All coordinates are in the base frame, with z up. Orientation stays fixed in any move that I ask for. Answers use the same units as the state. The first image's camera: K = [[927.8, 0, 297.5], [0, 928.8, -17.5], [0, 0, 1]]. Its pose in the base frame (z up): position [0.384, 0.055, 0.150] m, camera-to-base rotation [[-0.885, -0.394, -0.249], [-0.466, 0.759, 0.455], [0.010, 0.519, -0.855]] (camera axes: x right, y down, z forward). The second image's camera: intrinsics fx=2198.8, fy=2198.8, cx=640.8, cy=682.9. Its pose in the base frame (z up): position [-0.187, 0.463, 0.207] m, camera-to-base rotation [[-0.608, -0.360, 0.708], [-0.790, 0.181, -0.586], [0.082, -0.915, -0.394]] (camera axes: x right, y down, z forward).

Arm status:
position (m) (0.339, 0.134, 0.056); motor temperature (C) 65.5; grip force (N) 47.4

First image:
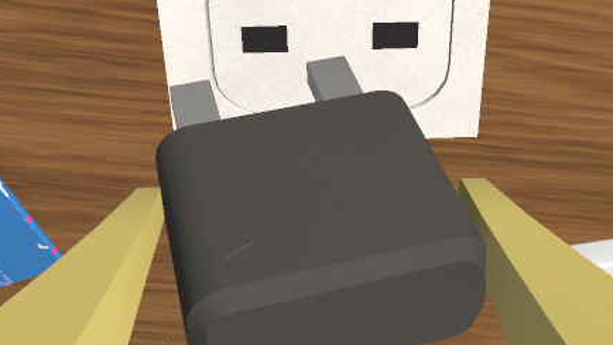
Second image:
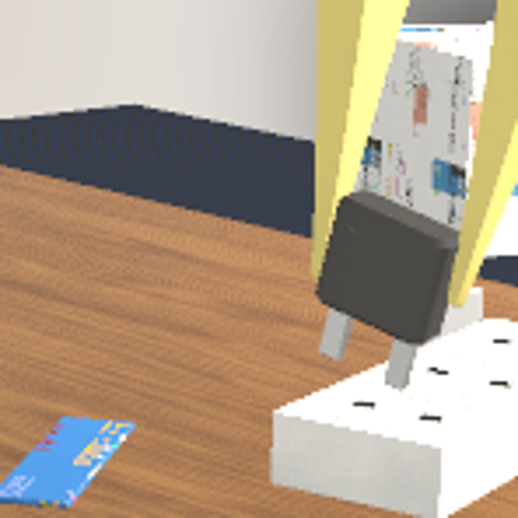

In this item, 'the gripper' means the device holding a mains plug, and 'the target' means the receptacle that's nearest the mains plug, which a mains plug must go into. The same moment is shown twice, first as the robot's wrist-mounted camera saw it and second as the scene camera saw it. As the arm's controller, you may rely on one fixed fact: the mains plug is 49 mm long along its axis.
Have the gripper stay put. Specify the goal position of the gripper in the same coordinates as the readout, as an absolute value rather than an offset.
(0.339, 0.134, 0.056)
